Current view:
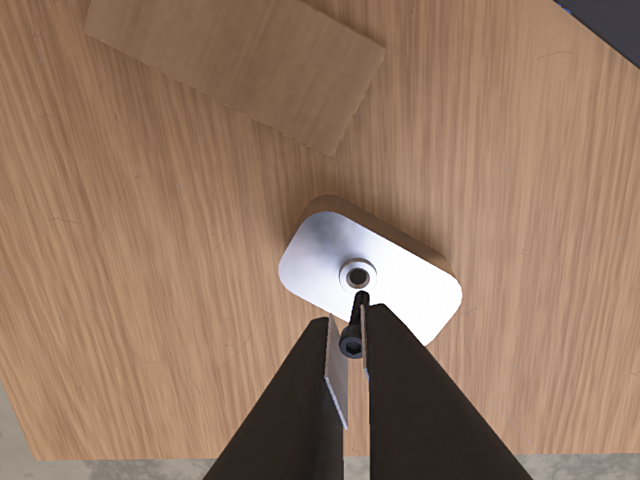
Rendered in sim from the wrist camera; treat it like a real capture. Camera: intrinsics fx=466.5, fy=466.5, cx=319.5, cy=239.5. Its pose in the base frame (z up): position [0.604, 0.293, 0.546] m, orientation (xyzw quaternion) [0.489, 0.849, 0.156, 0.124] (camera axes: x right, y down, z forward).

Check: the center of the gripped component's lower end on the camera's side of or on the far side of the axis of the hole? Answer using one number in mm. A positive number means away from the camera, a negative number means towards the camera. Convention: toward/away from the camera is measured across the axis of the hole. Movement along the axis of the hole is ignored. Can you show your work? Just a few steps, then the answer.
Tip at [362, 296], hole at [358, 278]
Gap along the axis ≈ 5.4 mm
Pushed straight in, it lands at [362, 289]
Its miss has a component of 10.7 px away from the camera
Scale that way ≈ 2.44 px/mm
Offset = 10.7 / 2.44 = 4.4 mm
Answer: 4.4
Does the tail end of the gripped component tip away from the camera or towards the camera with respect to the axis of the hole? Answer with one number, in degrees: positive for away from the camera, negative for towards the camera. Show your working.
Tip at [362, 296]
20 mm back along its center line: [356, 330]
If it were straight, that would be at [364, 328]
The difference has a component of 1.9 px away from the camera
At about 2.69 px/mm, that's 1.9 / 2.69 = 0.7 mm
Its tail end leans asin(0.7 / 20) = 2° that way, so its tip points towards the camera
Answer: 2
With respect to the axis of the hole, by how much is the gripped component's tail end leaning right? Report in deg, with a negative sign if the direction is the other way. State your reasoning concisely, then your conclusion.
Tip at [362, 296]
20 mm back along its center line: [356, 330]
If it were straight, that would be at [364, 328]
The difference has a component of 7.6 px left
At about 3.17 px/mm, that's 7.6 / 3.17 = 2.4 mm
Its tail end leans asin(2.4 / 20) = 7° that way, so its tip points right
Answer: -7
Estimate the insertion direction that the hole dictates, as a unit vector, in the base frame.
[0.00, 0.00, -1.00]
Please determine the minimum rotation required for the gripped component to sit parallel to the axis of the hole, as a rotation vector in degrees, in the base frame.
[-5, -6, 0]
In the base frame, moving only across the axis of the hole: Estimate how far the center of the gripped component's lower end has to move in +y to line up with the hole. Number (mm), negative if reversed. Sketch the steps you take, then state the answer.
Move right ≈ -1.3 mm, along [-0.55, 0.83, 0.00]
Move away from the camera ≈ -4.4 mm, along [0.83, 0.55, 0.00]
y: -1.3 × 0.83 + -4.4 × 0.55 = -3.5 mm
Answer: -3.5
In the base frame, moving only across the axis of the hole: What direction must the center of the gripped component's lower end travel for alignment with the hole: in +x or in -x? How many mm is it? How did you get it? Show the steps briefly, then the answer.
Move right ≈ -1.3 mm, along [-0.55, 0.83, 0.00]
Move away from the camera ≈ -4.4 mm, along [0.83, 0.55, 0.00]
x: -1.3 × -0.55 + -4.4 × 0.83 = -2.9 mm
Answer: -x, 2.9 mm
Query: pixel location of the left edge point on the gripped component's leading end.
[354, 296]
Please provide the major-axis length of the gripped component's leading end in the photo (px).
16 px
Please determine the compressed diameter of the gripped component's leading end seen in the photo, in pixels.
14 px
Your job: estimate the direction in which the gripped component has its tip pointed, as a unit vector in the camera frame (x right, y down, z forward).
[0.17, -0.42, 0.89]
